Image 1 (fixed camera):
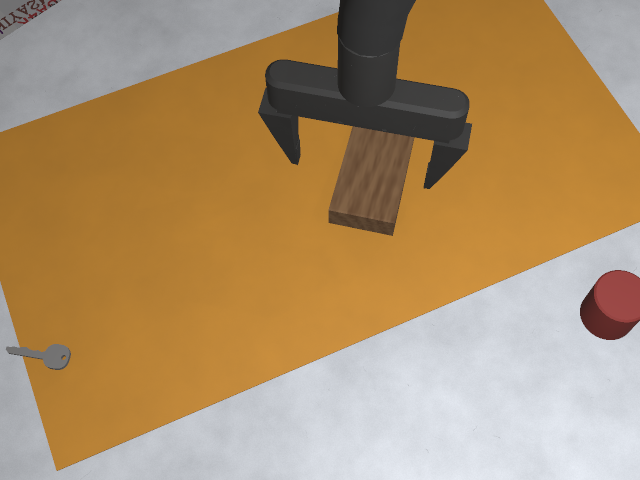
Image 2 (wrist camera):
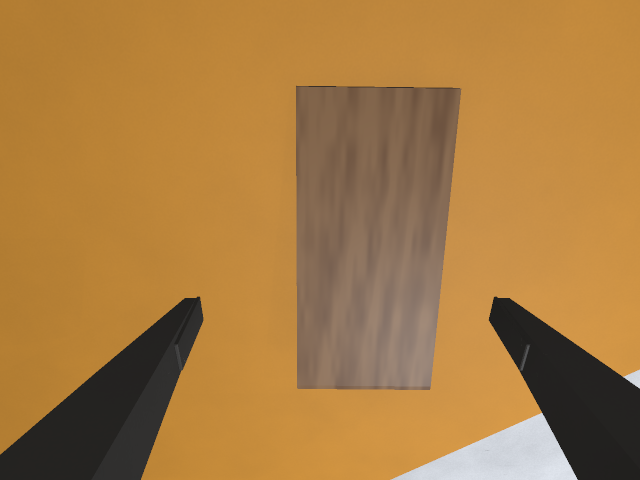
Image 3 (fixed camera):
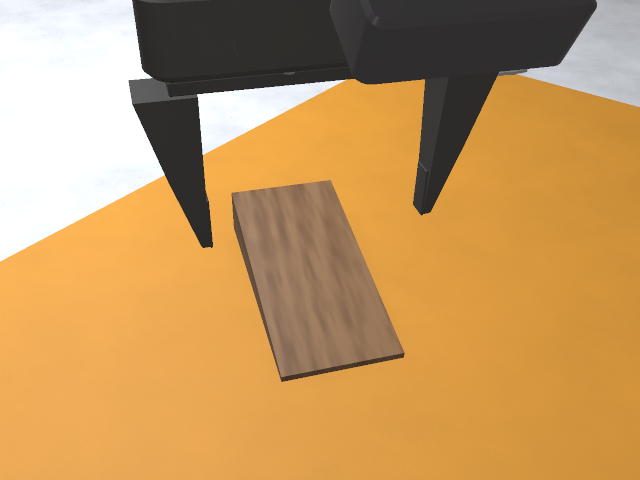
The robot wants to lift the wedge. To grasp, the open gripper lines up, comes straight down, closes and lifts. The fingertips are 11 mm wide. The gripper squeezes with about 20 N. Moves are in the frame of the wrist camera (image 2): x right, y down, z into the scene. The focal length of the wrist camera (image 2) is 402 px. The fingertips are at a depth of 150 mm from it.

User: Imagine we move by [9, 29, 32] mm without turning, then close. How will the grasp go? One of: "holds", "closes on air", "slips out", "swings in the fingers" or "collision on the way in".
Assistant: holds
